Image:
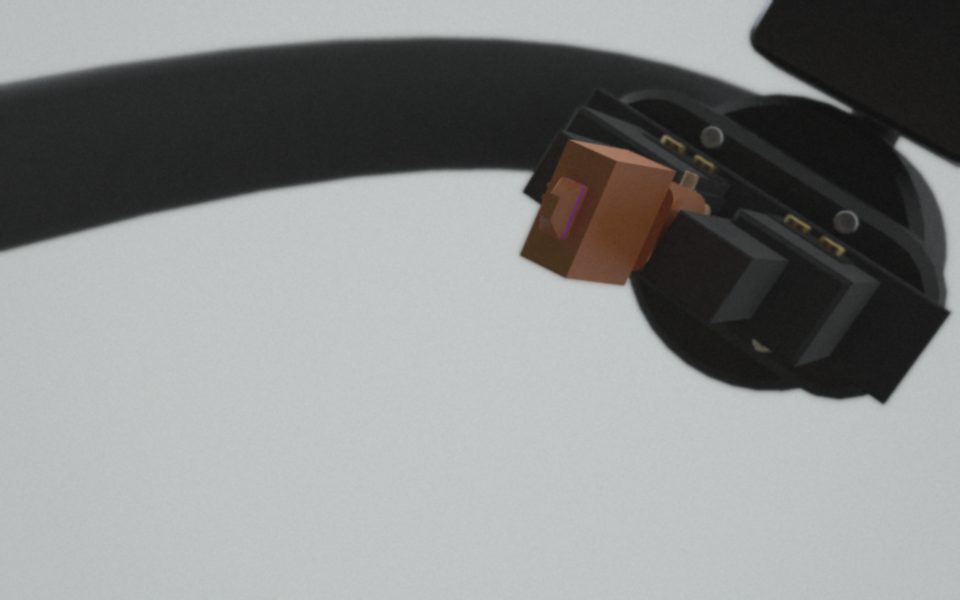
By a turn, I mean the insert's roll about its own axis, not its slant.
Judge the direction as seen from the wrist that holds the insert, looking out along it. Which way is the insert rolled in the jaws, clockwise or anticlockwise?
Clockwise
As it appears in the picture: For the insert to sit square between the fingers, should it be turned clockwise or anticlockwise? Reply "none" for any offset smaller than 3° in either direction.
Clockwise
